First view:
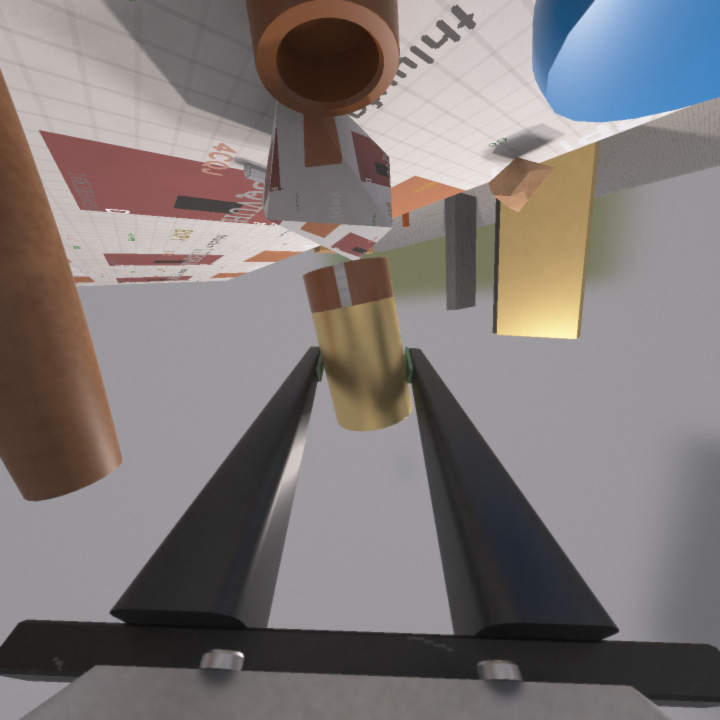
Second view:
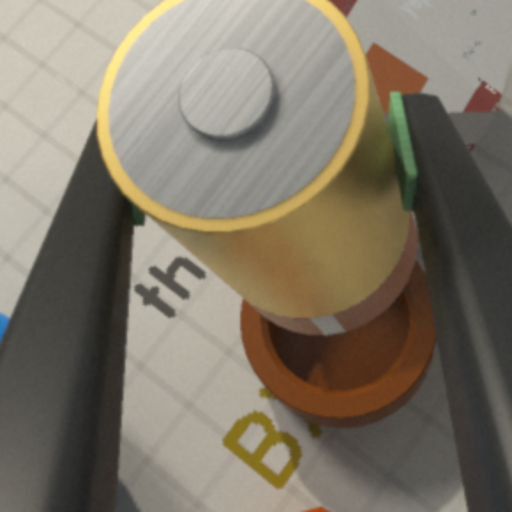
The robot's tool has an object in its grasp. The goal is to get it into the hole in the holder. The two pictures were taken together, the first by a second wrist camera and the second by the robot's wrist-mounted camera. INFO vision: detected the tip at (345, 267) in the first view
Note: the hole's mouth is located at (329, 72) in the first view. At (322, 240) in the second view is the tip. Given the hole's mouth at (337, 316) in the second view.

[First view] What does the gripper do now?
Swing the object's rear end 6 deg left, pivoting on its tip. Shift the object 0.11 cm right. Then slide it straight in.
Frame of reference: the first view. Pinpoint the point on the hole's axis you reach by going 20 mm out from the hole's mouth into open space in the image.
(335, 142)
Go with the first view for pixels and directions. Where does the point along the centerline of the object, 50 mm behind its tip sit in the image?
(369, 388)
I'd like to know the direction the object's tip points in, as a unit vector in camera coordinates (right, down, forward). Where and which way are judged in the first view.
[-0.20, -0.95, -0.22]
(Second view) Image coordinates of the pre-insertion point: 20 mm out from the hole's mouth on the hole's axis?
(331, 296)
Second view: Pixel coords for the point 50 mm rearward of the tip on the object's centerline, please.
(251, 131)
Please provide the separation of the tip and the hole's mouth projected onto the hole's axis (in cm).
6.14 cm
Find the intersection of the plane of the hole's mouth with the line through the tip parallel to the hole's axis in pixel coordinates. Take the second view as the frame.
(342, 317)
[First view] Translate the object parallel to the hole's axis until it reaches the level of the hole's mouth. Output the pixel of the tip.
(325, 72)
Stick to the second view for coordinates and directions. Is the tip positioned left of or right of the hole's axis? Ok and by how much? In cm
right, 0.11 cm
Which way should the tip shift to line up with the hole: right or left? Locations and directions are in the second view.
left
